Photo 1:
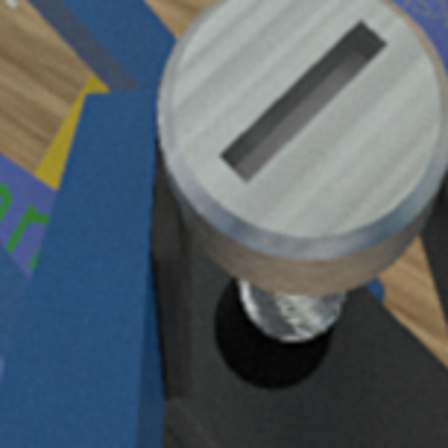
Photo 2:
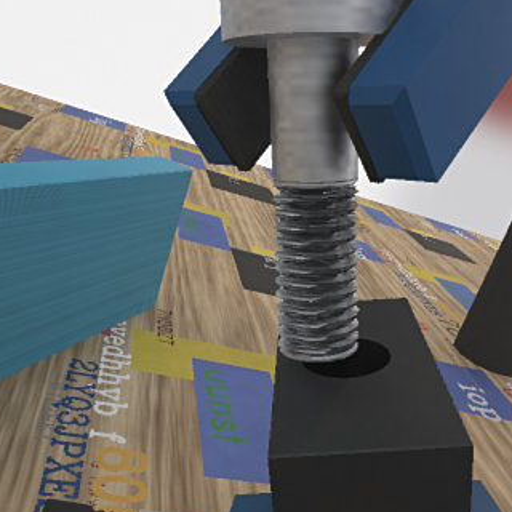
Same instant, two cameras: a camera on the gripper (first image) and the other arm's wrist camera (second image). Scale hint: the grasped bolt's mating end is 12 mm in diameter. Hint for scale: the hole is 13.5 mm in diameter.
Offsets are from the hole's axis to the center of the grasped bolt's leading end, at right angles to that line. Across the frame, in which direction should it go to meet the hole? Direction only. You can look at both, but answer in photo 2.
right
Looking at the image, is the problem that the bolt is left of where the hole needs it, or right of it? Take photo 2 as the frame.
It's left of it.
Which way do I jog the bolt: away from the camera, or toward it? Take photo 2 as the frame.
away
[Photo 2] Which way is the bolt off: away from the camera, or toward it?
toward
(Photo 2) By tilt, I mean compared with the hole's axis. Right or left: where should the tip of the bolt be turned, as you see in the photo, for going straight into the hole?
right
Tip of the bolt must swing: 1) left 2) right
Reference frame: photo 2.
2
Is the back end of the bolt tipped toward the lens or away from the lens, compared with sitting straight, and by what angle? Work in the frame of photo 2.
Away from the lens, 3°
